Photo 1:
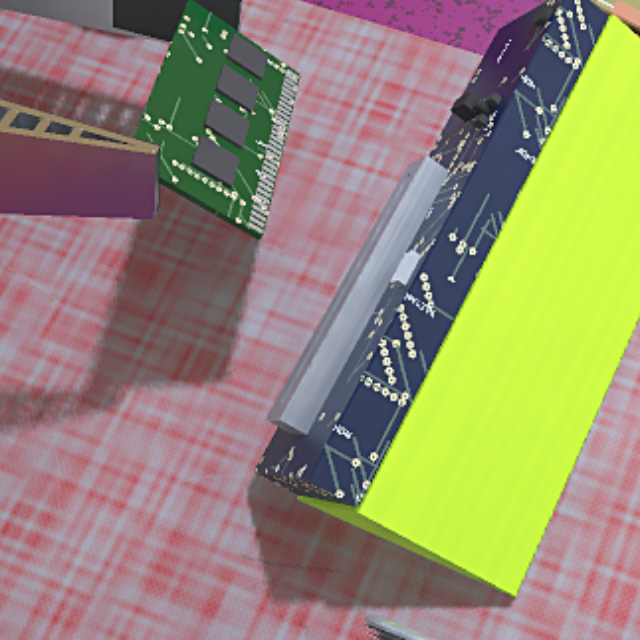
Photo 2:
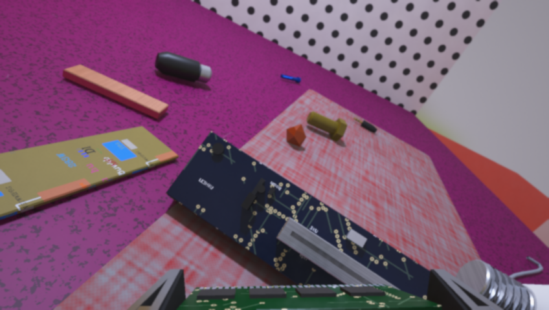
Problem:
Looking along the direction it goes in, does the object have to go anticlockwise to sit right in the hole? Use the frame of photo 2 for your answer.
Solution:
No

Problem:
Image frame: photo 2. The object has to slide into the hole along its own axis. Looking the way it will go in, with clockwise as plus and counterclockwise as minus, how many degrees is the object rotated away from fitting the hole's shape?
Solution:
-33°

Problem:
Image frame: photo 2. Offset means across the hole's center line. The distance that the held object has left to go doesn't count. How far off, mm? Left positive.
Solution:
28 mm

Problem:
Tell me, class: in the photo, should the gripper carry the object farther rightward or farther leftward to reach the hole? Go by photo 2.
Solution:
It should carry it farther rightward.

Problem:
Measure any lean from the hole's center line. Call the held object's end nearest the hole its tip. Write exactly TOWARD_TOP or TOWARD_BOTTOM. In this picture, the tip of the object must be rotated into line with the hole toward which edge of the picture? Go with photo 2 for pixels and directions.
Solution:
TOWARD_TOP

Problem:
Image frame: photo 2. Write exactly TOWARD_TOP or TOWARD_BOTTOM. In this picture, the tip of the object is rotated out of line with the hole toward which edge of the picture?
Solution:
TOWARD_BOTTOM

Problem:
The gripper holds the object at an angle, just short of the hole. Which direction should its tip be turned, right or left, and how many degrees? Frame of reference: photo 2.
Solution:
Right, 6 degrees

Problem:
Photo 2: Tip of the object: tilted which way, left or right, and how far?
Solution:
6° to the left
